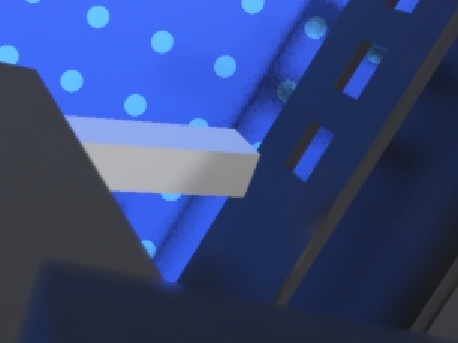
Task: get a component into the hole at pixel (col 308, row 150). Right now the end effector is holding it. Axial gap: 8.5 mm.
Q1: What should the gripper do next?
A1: Tilt the component's back end 20 degrees up in the image and 16 degrees farther from the camera, pivoting on its tip. Twist it 10 degrees counterclockwise, as seen from its back end. Shift the component 7 mm up in the image and 1 mm closer to the camera. Then guide it straight in.
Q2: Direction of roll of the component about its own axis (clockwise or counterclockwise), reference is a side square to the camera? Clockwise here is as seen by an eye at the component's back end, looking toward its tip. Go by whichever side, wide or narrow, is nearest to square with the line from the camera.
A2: Clockwise
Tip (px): x=239, y=162
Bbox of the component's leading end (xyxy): [219, 129, 260, 197]
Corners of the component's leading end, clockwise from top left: x=234, y=129, x=260, y=154, x=244, y=197, x=219, y=170
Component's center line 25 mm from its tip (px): x=96, y=153
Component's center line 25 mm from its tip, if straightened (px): x=101, y=87
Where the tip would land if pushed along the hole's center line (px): x=284, y=187
